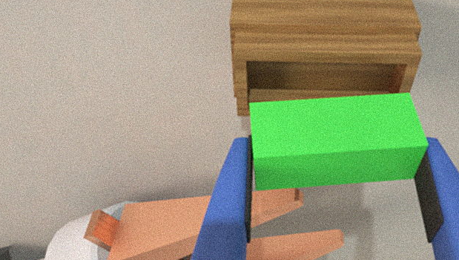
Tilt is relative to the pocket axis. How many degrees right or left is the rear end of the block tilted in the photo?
4.3° right.

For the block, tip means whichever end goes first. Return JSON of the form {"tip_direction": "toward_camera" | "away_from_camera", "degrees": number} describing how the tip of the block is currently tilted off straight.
{"tip_direction": "toward_camera", "degrees": 5.4}

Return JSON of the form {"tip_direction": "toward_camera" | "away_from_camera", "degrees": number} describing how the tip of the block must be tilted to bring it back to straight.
{"tip_direction": "away_from_camera", "degrees": 5.4}

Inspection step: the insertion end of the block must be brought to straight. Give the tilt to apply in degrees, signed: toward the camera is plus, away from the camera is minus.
-5.4°

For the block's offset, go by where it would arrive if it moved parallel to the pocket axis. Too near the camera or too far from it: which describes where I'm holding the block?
Too near the camera.
